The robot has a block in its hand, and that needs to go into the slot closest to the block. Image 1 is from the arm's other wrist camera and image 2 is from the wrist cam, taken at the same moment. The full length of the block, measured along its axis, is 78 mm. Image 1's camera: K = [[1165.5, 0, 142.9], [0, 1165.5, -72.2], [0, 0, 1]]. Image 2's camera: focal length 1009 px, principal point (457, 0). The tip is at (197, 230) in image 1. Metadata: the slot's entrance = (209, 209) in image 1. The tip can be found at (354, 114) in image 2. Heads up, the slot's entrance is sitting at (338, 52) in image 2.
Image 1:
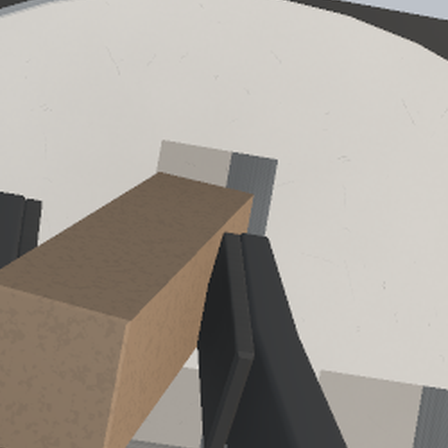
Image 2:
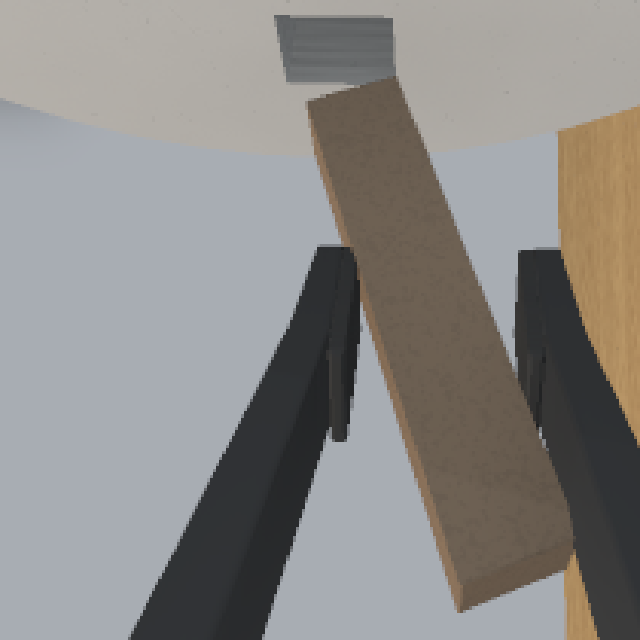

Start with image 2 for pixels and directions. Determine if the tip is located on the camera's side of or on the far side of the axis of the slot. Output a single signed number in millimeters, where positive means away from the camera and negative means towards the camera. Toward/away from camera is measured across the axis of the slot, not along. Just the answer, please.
-2
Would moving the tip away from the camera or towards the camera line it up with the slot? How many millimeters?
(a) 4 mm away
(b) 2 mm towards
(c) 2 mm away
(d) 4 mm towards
c
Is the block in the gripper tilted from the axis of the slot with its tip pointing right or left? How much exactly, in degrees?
20° left
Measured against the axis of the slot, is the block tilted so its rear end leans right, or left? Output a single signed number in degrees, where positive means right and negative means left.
20
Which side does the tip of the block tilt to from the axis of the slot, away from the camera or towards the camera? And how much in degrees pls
5° away
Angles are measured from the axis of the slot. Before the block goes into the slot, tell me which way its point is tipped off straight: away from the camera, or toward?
Away
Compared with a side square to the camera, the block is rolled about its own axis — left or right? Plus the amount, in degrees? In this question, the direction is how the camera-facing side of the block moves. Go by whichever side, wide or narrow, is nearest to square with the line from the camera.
8° right
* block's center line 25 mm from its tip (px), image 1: (162, 264)
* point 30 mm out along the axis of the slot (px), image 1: (239, 249)
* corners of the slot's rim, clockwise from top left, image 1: (162, 139), (278, 159), (257, 278), (140, 259)
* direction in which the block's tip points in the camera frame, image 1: [0.25, 0.06, 0.97]
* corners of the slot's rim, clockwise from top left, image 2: (274, 15), (393, 17), (396, 85), (287, 83)
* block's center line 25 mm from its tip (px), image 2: (396, 233)
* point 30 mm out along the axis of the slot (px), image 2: (323, 194)
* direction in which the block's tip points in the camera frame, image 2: [-0.34, -0.71, 0.62]
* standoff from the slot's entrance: 15 mm
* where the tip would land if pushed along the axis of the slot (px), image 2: (359, 48)
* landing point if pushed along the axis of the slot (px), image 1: (185, 212)
